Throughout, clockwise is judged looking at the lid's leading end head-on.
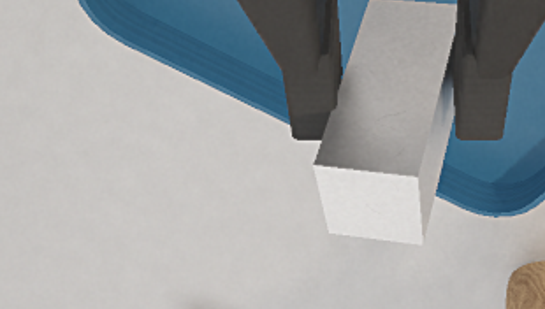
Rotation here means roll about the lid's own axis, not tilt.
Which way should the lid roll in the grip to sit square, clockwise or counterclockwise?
clockwise
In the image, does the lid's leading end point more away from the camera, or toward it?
away
